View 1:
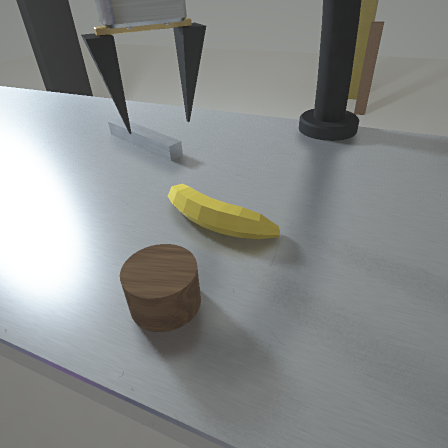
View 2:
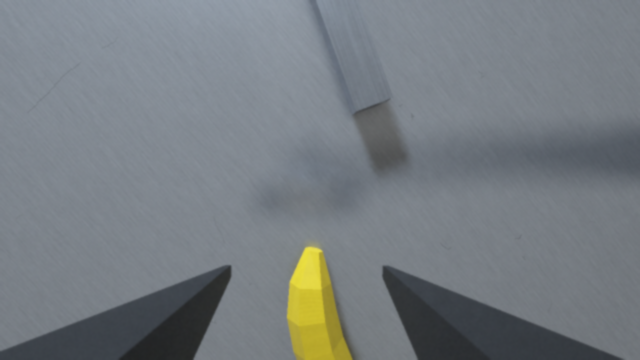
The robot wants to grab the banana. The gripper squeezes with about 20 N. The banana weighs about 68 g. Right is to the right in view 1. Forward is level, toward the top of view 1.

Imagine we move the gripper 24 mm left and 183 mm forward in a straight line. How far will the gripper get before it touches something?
All the way
